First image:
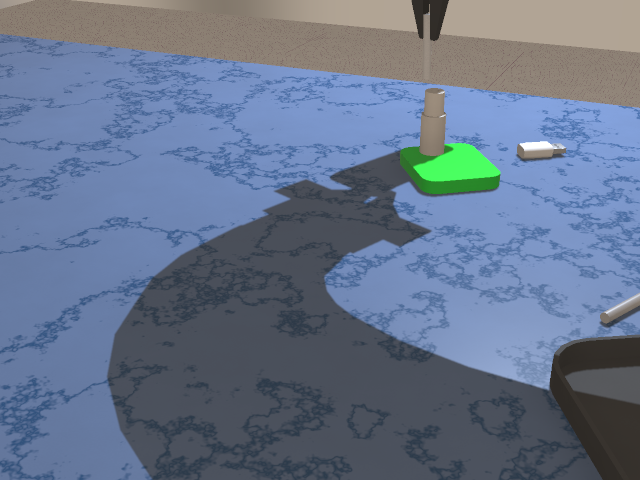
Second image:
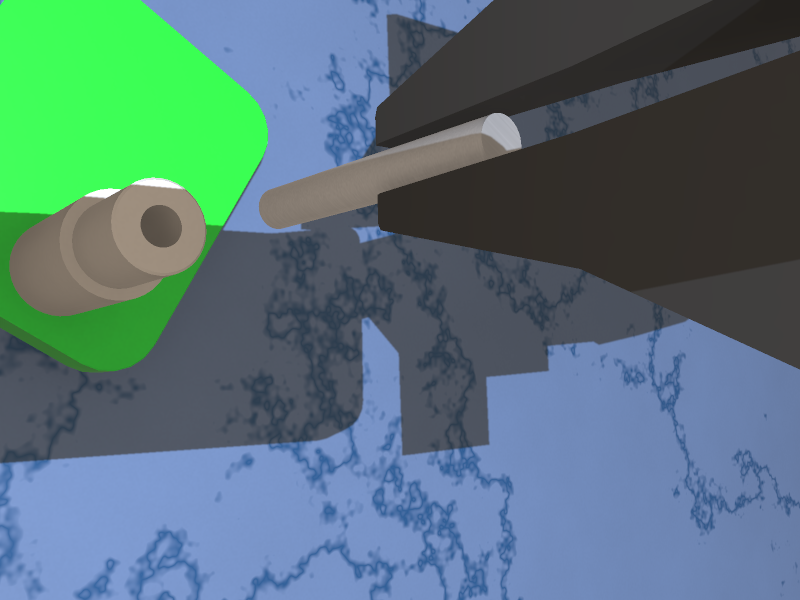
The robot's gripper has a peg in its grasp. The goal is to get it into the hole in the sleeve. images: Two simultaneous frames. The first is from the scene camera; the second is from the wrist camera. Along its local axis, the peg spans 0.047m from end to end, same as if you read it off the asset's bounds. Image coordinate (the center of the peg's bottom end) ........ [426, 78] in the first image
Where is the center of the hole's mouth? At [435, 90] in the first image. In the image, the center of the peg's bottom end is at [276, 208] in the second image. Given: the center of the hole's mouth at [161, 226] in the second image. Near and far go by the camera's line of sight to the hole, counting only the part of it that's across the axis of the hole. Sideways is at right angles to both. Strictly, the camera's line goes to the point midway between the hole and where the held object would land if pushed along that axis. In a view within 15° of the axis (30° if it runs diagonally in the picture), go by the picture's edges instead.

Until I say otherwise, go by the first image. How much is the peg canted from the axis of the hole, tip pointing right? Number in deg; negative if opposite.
1
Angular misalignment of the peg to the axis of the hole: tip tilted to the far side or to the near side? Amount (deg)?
Near side, 1 degree
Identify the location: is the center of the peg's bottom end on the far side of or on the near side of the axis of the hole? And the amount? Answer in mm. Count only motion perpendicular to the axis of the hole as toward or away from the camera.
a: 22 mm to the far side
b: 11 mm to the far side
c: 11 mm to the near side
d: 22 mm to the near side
c
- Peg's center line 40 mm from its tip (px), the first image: [427, 24]
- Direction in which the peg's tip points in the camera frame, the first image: [0.03, 0.90, 0.43]
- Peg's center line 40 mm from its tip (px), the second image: [456, 154]
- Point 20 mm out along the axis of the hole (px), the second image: [221, 201]
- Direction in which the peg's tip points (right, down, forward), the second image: [-0.63, 0.07, 0.77]
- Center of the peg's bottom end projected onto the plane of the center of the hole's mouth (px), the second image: [237, 223]
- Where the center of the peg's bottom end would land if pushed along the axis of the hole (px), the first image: [425, 94]
